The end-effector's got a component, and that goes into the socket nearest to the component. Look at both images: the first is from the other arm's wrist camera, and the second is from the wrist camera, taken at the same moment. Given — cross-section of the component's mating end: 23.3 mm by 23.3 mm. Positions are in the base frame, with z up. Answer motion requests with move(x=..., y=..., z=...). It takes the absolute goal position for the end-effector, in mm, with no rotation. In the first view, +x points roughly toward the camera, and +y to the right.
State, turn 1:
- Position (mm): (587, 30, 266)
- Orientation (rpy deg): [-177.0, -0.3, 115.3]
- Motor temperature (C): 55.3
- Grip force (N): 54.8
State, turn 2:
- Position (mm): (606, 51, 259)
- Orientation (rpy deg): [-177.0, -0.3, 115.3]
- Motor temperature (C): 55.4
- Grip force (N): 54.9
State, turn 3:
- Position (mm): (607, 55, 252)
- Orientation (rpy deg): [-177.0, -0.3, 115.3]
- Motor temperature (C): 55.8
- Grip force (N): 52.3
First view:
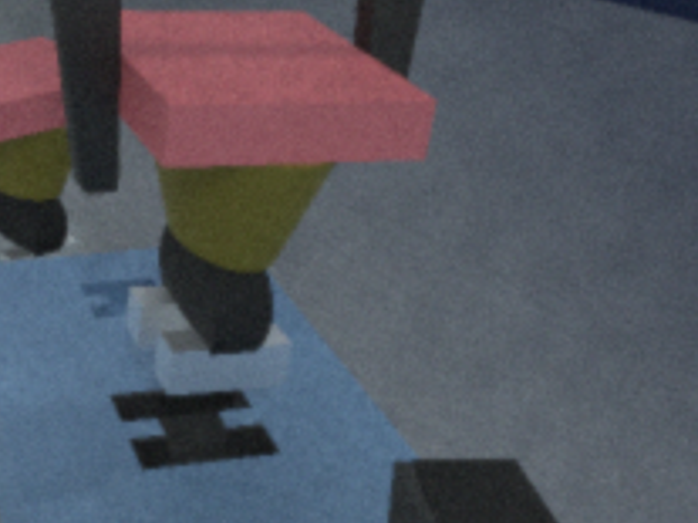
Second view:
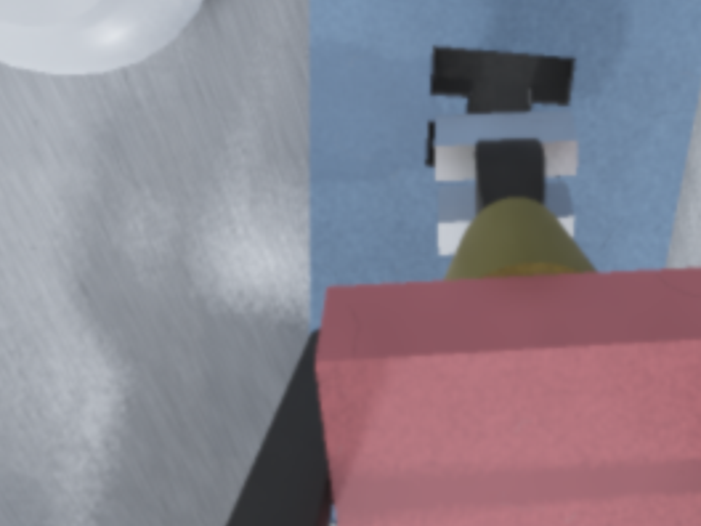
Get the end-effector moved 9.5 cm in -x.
move(x=512, y=55, z=252)
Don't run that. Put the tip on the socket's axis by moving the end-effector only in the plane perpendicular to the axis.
move(x=606, y=53, z=252)
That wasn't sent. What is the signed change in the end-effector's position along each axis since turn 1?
(20, 25, -14)
